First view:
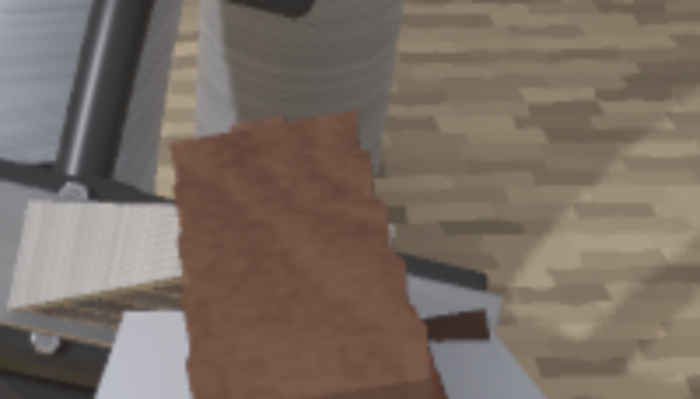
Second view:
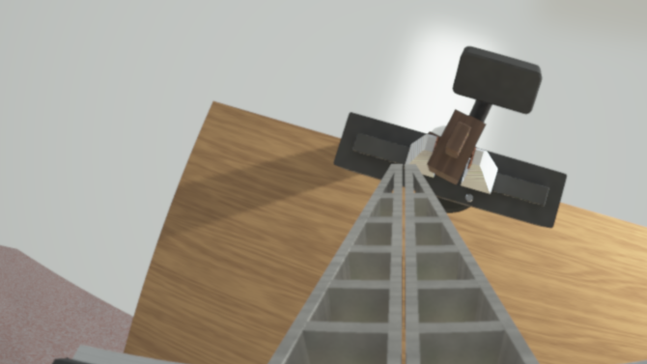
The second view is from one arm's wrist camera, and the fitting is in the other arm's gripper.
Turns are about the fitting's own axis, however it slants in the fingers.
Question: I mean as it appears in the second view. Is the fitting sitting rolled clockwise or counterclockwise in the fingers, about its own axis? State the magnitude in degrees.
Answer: Clockwise, 11°
